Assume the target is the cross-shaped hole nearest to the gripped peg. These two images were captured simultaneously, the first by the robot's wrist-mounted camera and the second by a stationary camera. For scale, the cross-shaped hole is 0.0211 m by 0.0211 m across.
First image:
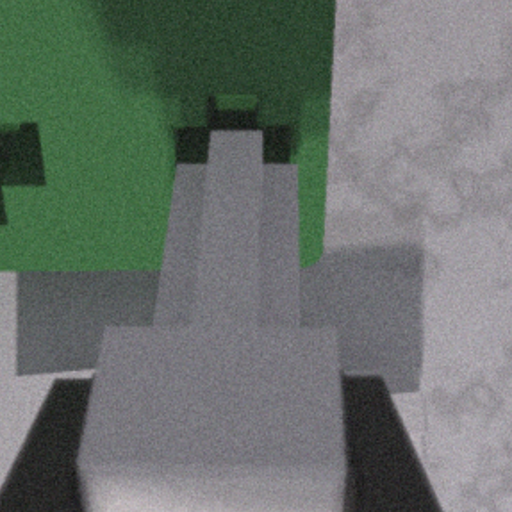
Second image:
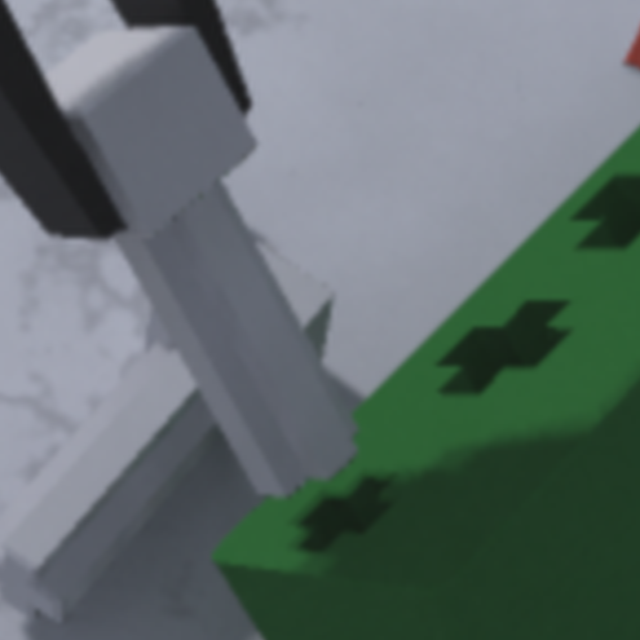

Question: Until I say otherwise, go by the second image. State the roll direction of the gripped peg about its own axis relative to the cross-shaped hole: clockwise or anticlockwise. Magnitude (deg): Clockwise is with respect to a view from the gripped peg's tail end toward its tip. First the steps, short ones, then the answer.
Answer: Across its tip, its midline runs from (278, 496) to (343, 436)
Matched to the cross-shaped hole, that would run from (278, 496) to (343, 436)
So it's rolled about 0°
Answer: 0°
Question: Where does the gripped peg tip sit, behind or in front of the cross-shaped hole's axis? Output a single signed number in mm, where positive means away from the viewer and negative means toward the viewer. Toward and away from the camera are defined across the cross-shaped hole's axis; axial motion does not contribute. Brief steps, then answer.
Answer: The second image: tip at (311, 466), cross-shaped hole at (343, 510)
The first image: tip at (237, 183), cross-shaped hole at (232, 152)
Let g be the gap along the axis, d the offset away from the second image's camera, and s the offset to the right in the second image
s ≈ -0.8 mm
In the second image it looks 9.9 mm out along the axis: 0.9 g + 0.43 d = 9.9
In the first image it looks 5.3 mm out along the axis: 0.48 g + 0.77 d - 0.43 s = 5.3
Solving: g = 11.3 mm, d = -0.6 mm
Answer: -0.6
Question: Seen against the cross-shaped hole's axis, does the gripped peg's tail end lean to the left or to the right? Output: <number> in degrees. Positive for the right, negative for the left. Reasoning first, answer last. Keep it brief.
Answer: Tip at (311, 466)
50 mm back along its center line: (186, 243)
If it were straight, that would be at (177, 248)
The difference has a component of 10.7 px to the right
At about 5.53 px/mm, that's 10.7 / 5.53 = 1.9 mm
Its tail end leans asin(1.9 / 50) = 2° that way, so its tip points to the left
Answer: 2
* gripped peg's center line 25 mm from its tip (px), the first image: (232, 263)
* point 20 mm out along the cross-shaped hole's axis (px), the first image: (232, 210)
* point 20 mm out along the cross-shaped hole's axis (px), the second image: (291, 425)
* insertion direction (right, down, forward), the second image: [0.50, 0.82, 0.26]
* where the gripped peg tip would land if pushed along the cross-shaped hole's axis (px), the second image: (340, 513)
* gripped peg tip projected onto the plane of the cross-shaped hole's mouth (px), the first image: (237, 152)
